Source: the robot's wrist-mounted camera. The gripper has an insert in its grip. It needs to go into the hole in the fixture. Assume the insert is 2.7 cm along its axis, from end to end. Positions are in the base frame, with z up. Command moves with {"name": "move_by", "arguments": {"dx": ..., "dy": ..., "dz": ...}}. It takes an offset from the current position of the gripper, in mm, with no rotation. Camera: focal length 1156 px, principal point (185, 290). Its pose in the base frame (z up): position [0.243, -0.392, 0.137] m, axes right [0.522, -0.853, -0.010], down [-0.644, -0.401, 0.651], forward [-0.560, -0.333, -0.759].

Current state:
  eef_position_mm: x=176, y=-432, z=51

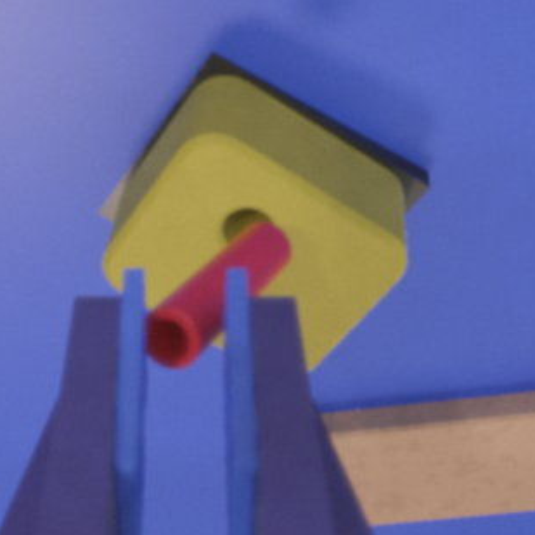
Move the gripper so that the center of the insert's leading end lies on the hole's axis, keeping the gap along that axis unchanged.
{"name": "move_by", "arguments": {"dx": -8, "dy": -1, "dz": 0}}

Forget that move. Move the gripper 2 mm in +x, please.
{"name": "move_by", "arguments": {"dx": 2, "dy": 0, "dz": 0}}
